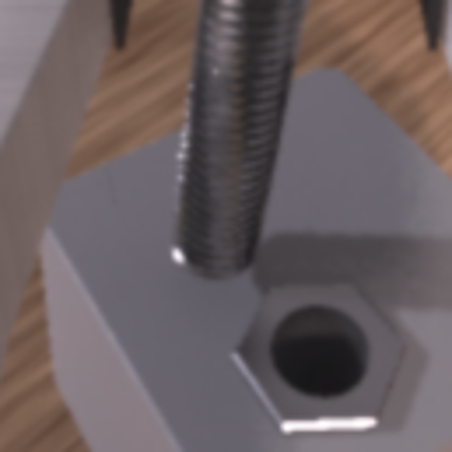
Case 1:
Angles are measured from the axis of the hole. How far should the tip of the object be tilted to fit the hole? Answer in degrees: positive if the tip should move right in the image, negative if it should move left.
+4°
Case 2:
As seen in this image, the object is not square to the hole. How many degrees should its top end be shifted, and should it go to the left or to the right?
4 degrees, to the left
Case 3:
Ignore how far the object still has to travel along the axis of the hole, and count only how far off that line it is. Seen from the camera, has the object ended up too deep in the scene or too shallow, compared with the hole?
Too deep
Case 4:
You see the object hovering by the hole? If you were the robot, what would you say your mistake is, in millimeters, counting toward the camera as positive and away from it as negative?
-15.8 mm
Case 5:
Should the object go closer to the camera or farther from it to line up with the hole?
Closer
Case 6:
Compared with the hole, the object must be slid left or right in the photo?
Right
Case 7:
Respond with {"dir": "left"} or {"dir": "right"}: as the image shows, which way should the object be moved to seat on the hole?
{"dir": "right"}
